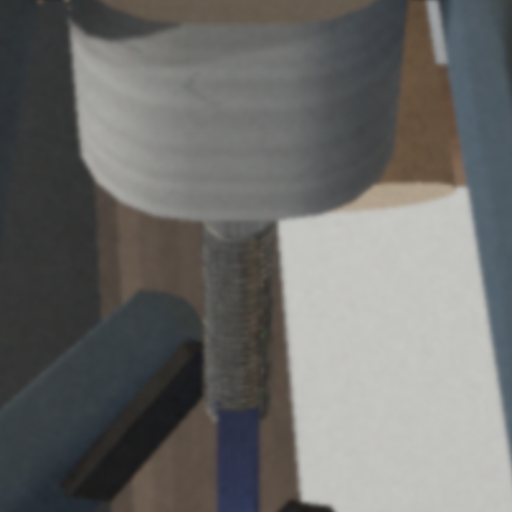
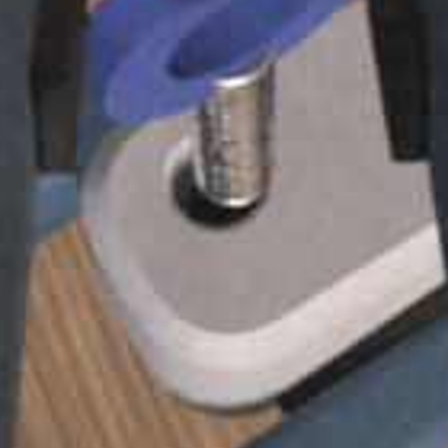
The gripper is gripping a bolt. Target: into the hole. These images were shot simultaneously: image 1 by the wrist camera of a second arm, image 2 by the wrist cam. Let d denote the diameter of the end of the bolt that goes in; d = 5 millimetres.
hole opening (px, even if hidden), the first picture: (272, 124)
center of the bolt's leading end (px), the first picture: (238, 209)
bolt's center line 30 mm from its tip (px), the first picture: (238, 465)
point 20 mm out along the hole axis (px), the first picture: (269, 321)
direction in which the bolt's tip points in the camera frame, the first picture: [0.00, -0.76, -0.65]
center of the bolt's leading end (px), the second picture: (233, 168)
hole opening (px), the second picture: (216, 179)
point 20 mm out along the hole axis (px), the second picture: (210, 72)
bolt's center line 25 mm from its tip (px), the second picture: (228, 16)
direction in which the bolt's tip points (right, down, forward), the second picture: [0.02, 0.35, 0.94]
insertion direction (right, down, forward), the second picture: [0.02, 0.35, 0.94]
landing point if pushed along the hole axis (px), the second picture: (234, 206)
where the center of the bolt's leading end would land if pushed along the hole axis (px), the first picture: (238, 124)
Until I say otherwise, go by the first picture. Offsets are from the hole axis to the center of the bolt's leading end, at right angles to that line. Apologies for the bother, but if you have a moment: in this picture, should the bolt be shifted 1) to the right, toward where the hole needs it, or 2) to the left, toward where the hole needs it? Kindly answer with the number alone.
1
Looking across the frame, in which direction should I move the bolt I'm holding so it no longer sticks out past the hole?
To the right.
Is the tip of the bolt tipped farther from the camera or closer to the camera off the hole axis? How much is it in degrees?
0.0 degrees
